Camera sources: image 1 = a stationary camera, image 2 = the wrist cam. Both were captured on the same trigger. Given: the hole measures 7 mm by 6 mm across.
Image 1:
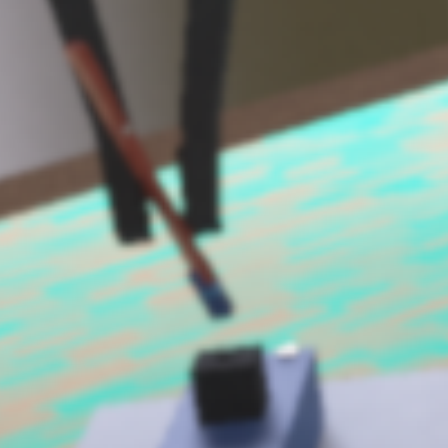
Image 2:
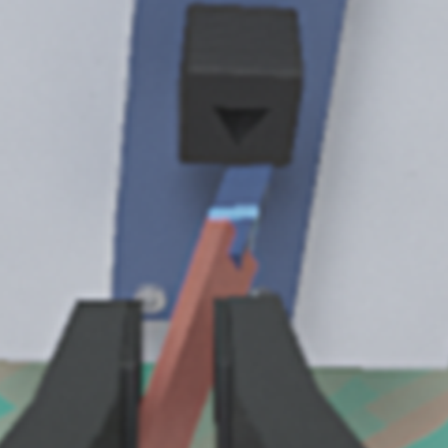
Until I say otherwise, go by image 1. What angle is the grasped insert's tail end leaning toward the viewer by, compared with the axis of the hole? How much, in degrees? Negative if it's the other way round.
5.6
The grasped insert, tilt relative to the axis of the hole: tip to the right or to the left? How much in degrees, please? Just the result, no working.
19.7° right
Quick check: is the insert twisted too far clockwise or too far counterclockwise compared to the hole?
counterclockwise
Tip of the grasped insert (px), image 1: (226,315)
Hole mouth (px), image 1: (225,356)
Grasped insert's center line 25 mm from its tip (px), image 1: (168,213)
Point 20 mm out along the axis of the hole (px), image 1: (211,262)
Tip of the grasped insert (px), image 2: (256,177)
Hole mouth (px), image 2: (240,120)
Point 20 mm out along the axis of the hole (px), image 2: (246,254)
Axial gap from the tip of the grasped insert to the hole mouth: 9 mm
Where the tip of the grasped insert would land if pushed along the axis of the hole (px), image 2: (253,122)
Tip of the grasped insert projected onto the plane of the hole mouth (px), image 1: (233,356)
